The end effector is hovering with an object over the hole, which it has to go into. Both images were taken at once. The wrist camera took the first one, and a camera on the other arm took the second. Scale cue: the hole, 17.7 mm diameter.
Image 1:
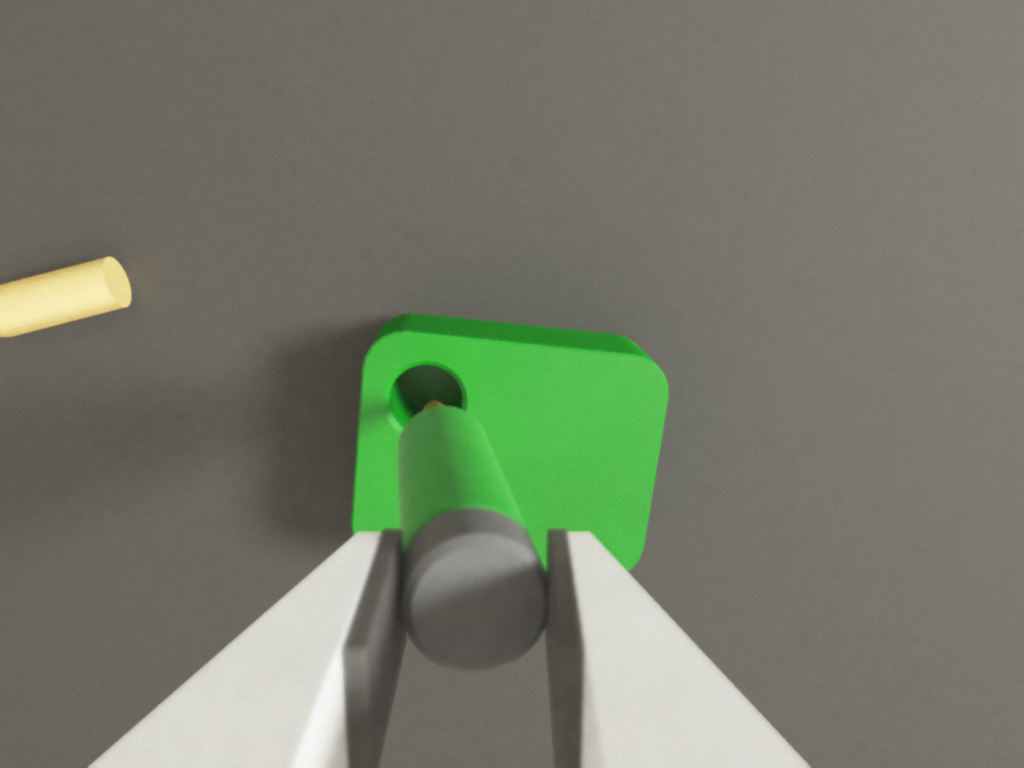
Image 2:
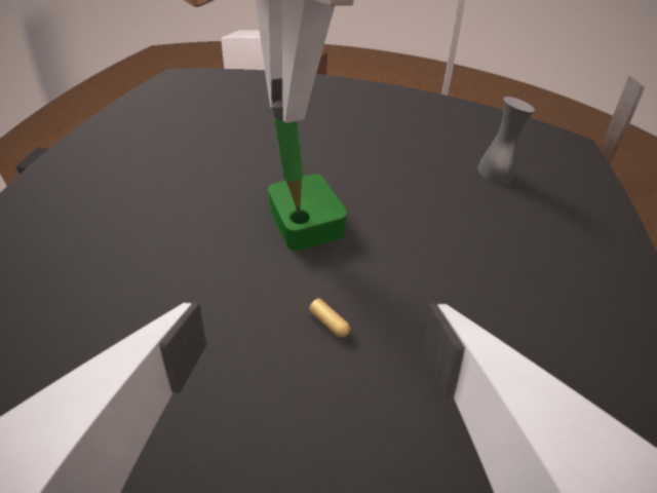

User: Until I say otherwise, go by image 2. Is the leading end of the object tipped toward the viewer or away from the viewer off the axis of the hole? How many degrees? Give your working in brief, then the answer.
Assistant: If it were straight, the object would be seen about 48° from end-on
It's seen about 52° from end-on
Its back end leans 52 - 48 = 4° away from the viewer, so its leading end points toward the viewer
Answer: 4 degrees toward

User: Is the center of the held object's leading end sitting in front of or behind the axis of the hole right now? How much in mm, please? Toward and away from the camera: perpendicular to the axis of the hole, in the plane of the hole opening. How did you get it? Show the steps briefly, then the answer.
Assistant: Image 2: leading end at [299, 214], hole at [300, 216]
Image 1: leading end at [432, 402], hole at [425, 401]
Let g be the gap along the axis, d the offset away from image 2's camera, and s the offset to the right in image 2
s ≈ -0.9 mm
In image 2 it looks 2.3 mm out along the axis: 0.74 g + 0.67 d = 2.3
In image 1 it looks 1.6 mm across the axis (right is positive): 0.98 d - 0.22 s = 1.6
Solving: g = 1.8 mm, d = 1.4 mm
Answer: 1.4 mm behind

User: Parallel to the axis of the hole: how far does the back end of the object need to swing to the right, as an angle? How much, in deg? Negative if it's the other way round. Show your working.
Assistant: Leading end at [299, 214]
50 mm back along its center line: [292, 166]
If it were straight, that would be at [297, 167]
The difference has a component of 5.0 px to the left
At about 1.24 px/mm, that's 5.0 / 1.24 = 4.0 mm
Its back end leans asin(4.0 / 50) = 5° that way, so its leading end points to the right
Answer: +5
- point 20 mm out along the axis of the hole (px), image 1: [420, 426]
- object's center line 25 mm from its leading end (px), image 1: [438, 429]
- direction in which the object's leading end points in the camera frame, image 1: [-0.14, -0.20, 0.97]
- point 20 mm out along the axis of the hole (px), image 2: [299, 199]
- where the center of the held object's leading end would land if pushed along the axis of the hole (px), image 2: [299, 215]
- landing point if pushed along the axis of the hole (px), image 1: [432, 400]
